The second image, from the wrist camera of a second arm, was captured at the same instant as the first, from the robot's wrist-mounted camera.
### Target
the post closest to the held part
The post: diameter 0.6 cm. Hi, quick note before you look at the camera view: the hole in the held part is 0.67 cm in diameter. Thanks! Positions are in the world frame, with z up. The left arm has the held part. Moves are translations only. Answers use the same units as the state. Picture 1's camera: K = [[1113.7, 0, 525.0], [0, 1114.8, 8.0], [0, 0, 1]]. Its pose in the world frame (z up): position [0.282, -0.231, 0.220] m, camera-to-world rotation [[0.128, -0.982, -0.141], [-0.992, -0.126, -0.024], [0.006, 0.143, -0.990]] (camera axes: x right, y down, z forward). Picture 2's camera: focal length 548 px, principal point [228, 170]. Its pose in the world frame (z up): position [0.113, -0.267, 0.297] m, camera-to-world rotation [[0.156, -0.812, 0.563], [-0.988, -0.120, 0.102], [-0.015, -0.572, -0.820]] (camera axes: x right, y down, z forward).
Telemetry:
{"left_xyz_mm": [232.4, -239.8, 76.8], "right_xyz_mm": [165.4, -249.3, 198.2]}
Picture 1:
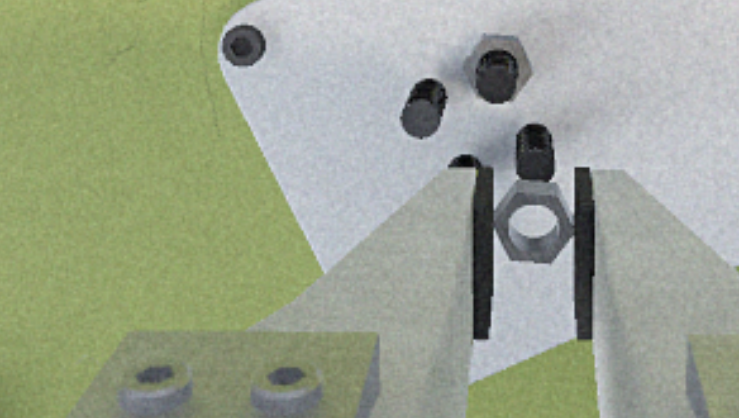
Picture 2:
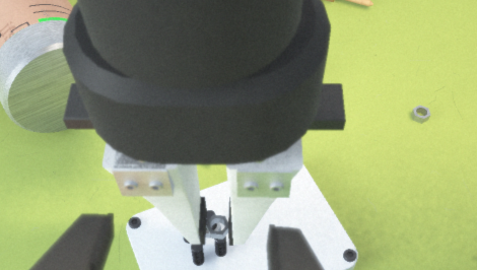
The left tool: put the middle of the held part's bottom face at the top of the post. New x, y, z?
[235.1, -239.9, 64.2]
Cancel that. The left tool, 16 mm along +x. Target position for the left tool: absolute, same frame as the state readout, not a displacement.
[248.4, -239.8, 76.8]
